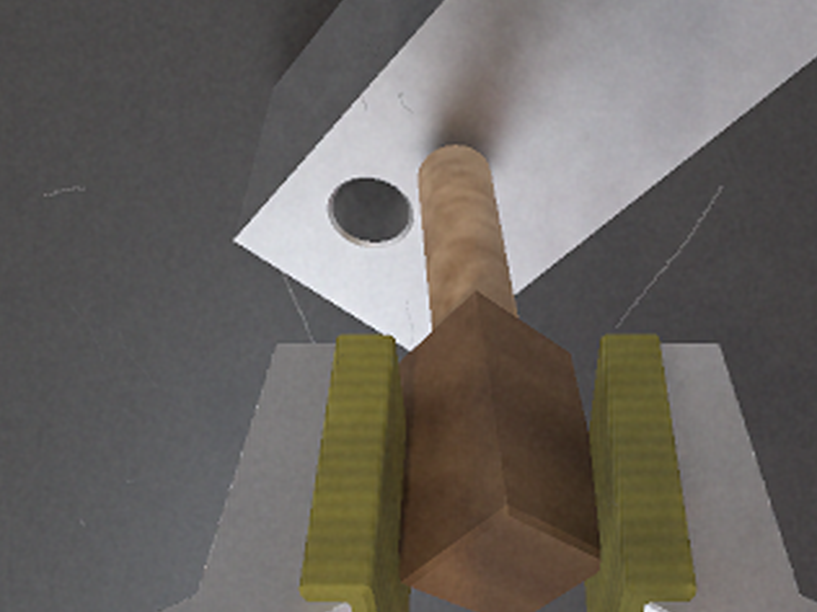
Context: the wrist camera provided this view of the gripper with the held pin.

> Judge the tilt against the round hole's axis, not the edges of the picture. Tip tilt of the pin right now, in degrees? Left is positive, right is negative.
+6°
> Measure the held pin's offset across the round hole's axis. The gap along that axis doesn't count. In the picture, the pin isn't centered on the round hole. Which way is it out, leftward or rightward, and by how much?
Rightward, 10 mm
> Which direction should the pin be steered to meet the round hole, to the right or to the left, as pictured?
It should be steered to the left.
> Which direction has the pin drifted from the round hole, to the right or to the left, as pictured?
It has drifted to the right.
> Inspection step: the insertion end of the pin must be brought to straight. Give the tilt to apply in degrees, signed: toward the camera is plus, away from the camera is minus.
3°
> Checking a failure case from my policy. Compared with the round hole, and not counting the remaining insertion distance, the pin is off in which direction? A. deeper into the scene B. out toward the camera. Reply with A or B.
B
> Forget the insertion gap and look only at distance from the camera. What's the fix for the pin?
Move it away from the camera.
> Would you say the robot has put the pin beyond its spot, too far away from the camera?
No
